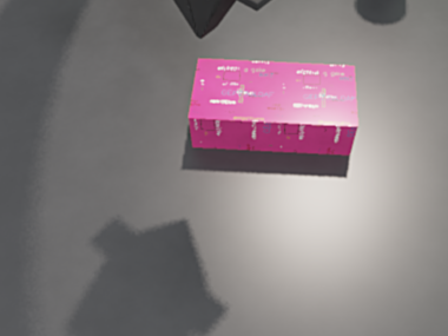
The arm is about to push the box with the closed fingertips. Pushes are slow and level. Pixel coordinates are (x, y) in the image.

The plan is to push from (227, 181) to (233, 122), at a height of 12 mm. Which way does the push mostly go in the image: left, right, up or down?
up

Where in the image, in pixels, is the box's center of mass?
(273, 106)

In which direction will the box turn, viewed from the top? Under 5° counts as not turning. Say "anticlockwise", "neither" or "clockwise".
clockwise
